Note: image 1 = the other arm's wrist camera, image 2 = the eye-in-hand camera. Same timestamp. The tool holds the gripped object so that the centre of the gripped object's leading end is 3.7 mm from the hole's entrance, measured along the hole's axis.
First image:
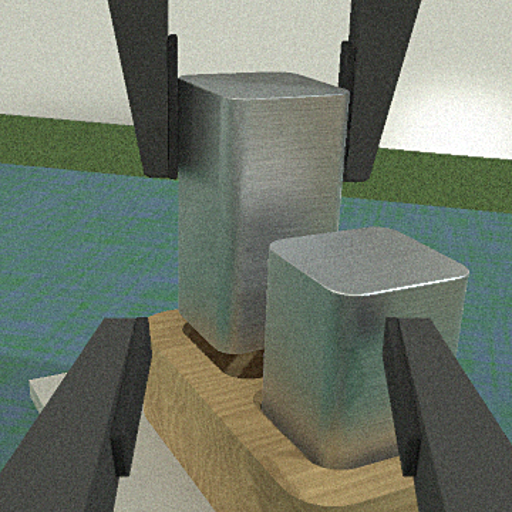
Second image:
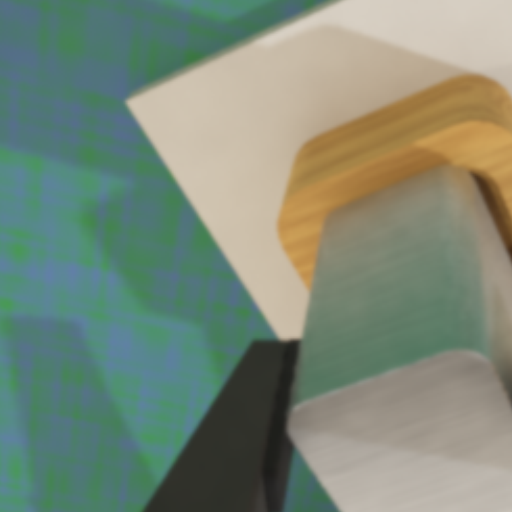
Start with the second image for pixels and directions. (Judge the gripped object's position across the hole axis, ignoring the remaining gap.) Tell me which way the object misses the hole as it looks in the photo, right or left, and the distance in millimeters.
Left, 3.5 millimeters

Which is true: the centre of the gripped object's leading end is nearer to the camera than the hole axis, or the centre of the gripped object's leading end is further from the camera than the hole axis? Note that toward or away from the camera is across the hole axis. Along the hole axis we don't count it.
nearer

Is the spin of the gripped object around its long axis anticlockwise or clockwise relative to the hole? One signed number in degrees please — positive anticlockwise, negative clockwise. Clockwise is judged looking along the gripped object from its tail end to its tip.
0.0

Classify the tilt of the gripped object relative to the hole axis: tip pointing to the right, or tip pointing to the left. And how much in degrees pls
0.1° left

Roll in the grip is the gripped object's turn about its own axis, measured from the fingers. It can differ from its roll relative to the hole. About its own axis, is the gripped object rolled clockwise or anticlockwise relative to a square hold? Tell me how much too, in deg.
23.8° anticlockwise
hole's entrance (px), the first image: [265, 338]
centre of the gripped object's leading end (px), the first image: [253, 320]
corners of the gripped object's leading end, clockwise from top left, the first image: [172, 307], [277, 289], [338, 334], [223, 358]
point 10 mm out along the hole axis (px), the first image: [266, 307]
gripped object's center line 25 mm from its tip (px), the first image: [256, 240]
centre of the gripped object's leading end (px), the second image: [420, 253]
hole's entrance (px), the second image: [435, 262]
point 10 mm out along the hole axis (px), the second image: [436, 285]
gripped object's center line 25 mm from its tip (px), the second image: [420, 314]
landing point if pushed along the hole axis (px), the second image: [420, 245]
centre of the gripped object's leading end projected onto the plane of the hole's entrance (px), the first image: [252, 331]
